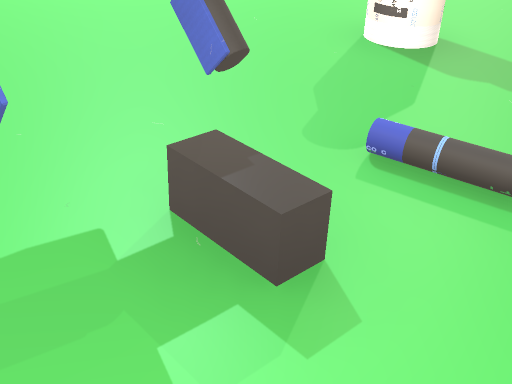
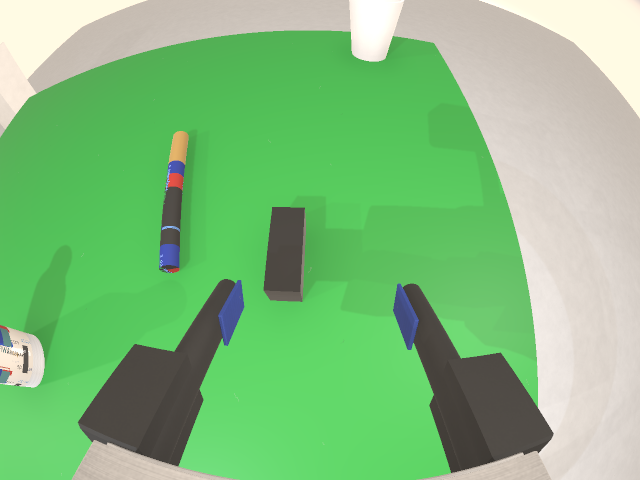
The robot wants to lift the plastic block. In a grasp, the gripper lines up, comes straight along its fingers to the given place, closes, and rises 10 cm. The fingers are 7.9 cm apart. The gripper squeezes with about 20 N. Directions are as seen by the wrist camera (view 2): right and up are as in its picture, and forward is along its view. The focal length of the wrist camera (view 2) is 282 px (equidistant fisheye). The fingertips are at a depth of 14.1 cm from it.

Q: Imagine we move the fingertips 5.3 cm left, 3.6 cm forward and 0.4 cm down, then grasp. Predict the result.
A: A finger hits the plastic block on the way in.
